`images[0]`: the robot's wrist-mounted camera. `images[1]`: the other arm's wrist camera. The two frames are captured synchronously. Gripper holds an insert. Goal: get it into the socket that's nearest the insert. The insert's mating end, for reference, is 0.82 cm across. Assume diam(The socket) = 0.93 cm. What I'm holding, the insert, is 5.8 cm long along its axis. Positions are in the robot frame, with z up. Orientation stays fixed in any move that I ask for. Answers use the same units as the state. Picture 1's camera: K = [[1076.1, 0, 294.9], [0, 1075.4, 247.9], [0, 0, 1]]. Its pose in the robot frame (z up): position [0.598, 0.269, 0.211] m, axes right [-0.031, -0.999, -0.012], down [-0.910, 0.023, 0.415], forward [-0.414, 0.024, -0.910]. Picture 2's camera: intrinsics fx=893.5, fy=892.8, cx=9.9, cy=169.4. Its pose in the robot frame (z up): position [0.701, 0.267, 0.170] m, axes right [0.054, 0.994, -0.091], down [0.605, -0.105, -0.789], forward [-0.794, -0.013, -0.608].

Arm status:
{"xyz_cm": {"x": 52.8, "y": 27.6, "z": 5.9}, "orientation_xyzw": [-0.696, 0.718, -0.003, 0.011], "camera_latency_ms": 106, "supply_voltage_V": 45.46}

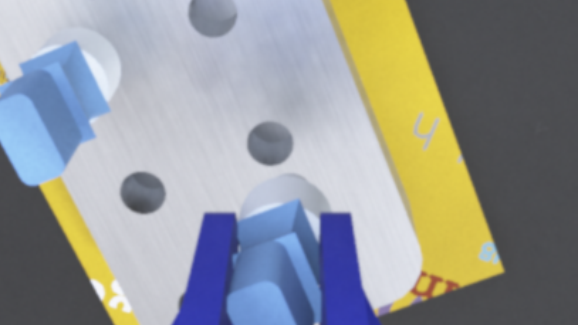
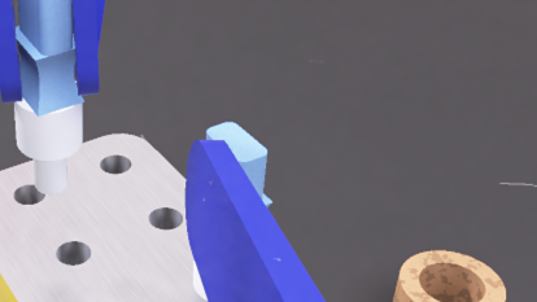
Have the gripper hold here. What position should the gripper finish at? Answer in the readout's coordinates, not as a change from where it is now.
{"x": 52.8, "y": 27.6, "z": 5.9}
